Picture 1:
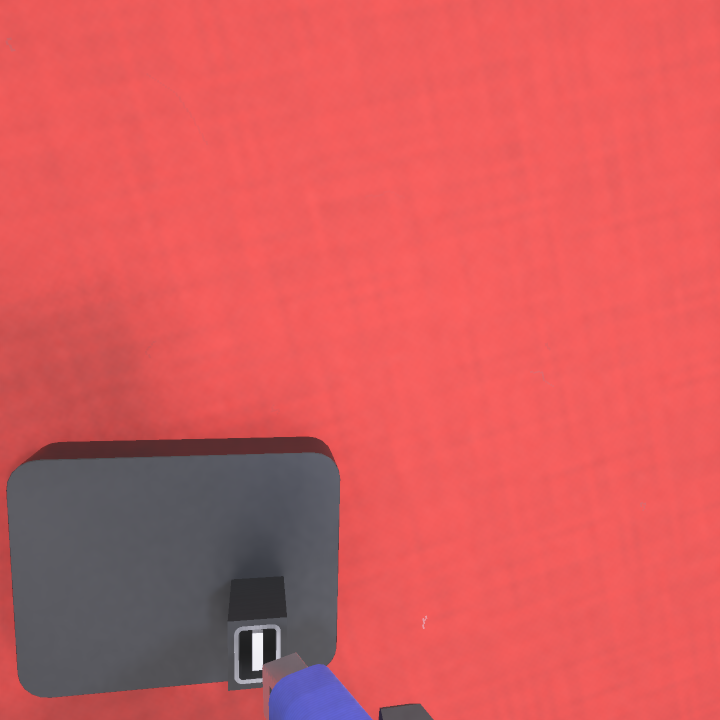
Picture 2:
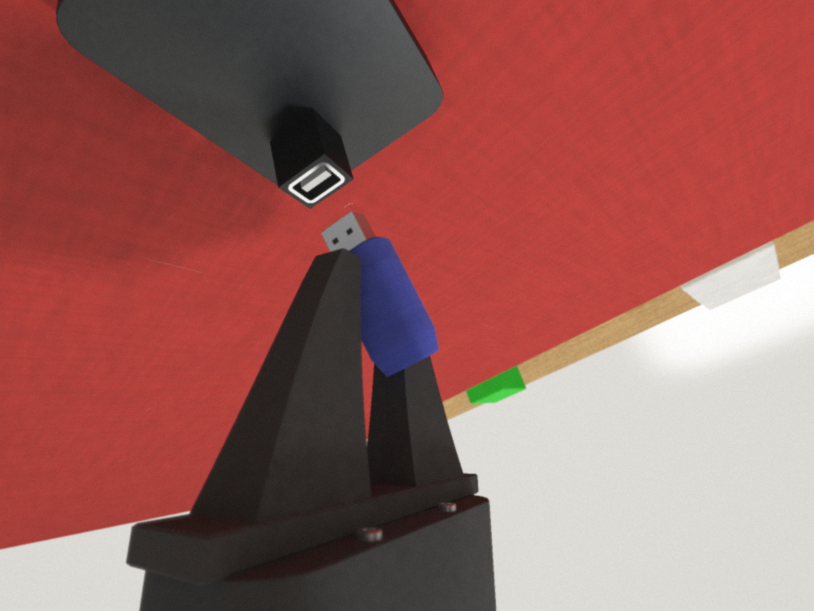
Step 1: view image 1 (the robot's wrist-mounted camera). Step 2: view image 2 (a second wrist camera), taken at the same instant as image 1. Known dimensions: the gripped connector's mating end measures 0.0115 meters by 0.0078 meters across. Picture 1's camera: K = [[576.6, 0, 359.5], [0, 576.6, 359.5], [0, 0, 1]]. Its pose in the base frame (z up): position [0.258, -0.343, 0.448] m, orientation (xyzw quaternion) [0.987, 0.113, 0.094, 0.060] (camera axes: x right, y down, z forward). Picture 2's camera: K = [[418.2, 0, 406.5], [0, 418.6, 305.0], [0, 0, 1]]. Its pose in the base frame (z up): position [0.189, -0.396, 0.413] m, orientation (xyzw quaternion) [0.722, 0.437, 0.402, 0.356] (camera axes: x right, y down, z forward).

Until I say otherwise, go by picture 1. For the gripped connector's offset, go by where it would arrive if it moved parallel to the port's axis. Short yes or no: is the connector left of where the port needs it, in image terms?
No
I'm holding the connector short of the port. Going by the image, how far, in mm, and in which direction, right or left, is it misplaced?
5 mm, right
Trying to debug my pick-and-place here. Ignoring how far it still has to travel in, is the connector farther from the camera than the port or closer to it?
Closer
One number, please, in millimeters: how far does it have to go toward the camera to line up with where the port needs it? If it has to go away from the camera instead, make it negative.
-2 mm
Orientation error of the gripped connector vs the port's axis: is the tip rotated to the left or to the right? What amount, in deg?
22 degrees left
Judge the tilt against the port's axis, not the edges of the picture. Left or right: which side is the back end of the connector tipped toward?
Right
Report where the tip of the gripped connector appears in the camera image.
[280, 683]
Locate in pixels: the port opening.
[257, 654]
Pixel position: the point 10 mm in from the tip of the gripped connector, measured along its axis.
[301, 713]
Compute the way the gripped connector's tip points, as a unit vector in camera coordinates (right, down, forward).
[-0.52, -0.10, 0.85]
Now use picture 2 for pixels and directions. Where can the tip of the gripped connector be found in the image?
[342, 223]
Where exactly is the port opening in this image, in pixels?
[316, 183]
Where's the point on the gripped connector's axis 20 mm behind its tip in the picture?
[374, 286]
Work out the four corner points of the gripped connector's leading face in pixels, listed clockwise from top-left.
[319, 232], [351, 210], [365, 213], [334, 234]
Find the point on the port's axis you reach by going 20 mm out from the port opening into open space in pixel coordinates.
[330, 239]
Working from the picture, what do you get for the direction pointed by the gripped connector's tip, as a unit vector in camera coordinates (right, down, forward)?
[-0.45, -0.89, 0.10]
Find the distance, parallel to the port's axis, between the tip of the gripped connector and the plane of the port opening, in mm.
13 mm
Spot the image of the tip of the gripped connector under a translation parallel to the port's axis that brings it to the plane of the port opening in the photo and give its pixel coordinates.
[333, 187]
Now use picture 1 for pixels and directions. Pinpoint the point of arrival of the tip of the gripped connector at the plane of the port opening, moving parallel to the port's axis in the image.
[278, 643]
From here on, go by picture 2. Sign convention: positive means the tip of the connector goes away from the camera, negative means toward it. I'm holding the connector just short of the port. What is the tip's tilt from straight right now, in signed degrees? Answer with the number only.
-18
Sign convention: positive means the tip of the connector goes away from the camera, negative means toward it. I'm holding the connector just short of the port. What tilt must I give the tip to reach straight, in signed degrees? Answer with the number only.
18
